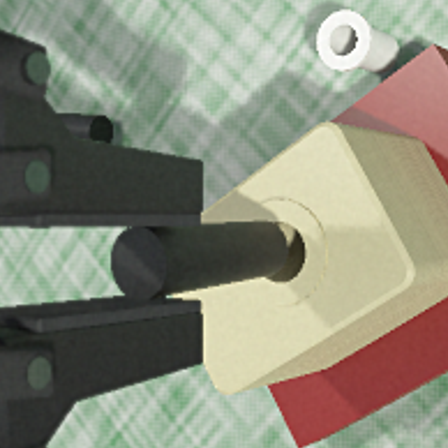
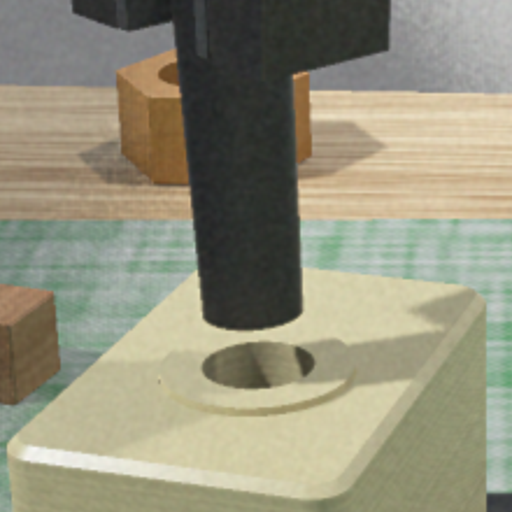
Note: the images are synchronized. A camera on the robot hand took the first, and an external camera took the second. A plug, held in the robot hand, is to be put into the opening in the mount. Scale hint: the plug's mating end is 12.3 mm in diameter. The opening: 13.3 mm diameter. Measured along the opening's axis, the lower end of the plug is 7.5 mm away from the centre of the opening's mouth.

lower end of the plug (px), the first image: (264, 248)
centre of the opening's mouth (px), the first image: (279, 252)
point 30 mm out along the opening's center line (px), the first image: (193, 257)
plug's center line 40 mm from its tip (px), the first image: (137, 263)
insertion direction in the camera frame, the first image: [0.58, 0.00, 0.82]
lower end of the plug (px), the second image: (253, 311)
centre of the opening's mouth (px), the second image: (258, 364)
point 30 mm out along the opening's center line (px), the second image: (246, 121)
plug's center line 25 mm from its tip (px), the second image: (238, 103)
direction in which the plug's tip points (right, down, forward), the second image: [0.02, 0.94, 0.35]
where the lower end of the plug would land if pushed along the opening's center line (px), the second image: (256, 370)
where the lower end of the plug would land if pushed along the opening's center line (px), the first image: (283, 247)
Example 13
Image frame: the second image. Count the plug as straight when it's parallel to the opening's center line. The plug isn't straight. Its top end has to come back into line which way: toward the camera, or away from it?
toward
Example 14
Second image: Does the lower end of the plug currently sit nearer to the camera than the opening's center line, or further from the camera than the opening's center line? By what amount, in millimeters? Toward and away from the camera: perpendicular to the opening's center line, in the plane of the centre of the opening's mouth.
nearer, 1.6 mm
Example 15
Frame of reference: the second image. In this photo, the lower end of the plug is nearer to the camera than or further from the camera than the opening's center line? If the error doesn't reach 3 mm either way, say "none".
none
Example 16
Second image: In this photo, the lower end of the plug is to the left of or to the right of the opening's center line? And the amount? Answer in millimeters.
left, 0.3 mm
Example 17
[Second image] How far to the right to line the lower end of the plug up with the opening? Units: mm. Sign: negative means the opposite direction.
+0.3
